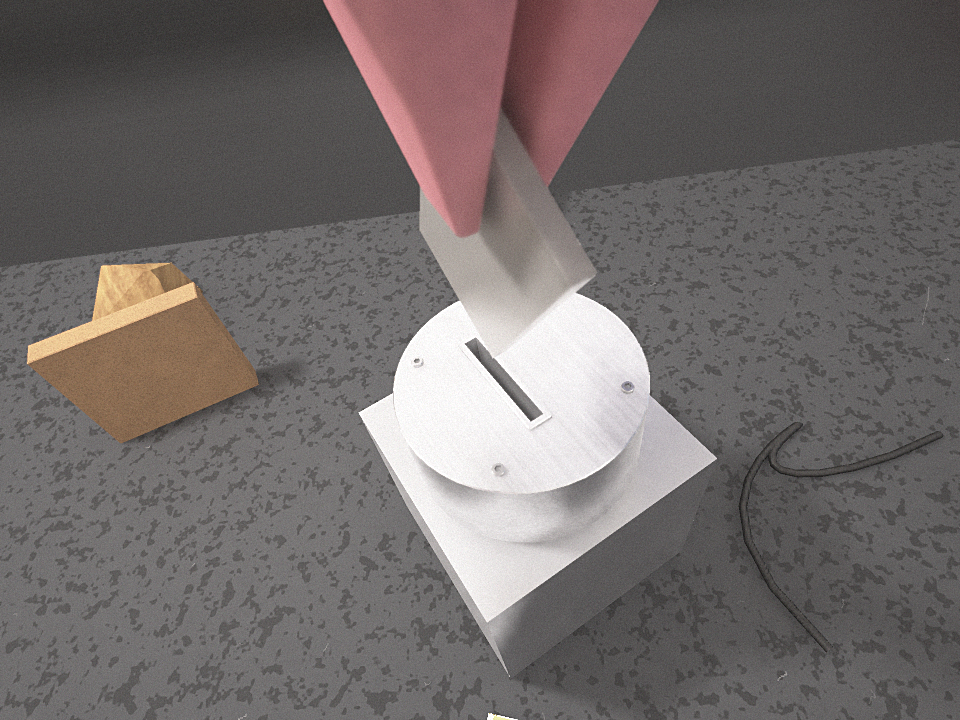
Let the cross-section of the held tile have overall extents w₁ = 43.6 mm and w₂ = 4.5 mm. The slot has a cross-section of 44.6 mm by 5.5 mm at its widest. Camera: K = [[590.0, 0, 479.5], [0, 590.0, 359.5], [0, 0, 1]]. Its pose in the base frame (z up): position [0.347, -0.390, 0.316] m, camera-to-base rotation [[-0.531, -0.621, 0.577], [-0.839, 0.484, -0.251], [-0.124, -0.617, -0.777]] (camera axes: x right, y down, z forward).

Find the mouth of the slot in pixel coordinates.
(501, 376)
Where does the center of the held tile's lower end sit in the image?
(462, 290)
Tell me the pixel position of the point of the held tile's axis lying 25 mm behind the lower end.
(470, 267)
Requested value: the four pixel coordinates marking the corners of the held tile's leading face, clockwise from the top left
(419, 230), (432, 223), (506, 351), (492, 358)
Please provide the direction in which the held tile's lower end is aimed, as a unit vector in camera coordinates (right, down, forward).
[-0.11, 0.11, 0.99]
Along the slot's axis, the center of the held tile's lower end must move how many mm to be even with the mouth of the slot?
51.8 mm
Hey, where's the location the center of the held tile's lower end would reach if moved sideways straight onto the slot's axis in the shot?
(485, 273)
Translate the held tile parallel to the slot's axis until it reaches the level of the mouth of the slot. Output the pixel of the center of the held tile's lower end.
(483, 391)
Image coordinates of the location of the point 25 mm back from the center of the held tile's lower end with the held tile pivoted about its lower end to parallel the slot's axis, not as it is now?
(448, 222)
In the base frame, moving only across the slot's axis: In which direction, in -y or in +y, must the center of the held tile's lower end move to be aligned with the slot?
-y
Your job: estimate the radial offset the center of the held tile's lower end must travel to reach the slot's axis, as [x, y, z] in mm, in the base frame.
[1.6, -9.0, 0.0]
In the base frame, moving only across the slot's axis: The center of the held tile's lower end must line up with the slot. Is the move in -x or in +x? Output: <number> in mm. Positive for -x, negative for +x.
-1.6
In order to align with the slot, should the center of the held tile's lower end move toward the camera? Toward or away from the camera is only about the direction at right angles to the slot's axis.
no
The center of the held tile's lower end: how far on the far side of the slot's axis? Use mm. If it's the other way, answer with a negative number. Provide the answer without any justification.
-5.2
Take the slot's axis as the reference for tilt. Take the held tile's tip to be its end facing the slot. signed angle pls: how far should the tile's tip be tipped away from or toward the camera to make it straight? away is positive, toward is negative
-33.8°
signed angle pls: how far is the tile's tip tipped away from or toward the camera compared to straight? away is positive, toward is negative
+33.8°
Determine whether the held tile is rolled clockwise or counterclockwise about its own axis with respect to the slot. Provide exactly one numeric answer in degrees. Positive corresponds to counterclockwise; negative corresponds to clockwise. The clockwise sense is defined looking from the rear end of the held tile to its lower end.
-2.8
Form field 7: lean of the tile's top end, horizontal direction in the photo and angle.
Right, 7.9°
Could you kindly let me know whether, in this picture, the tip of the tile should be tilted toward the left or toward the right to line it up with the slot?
The tip should be tilted toward the right.
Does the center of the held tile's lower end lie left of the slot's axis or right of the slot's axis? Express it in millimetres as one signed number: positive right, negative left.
-7.5
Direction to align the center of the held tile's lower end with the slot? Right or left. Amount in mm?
7.5 mm right
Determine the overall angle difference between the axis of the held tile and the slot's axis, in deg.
34.6
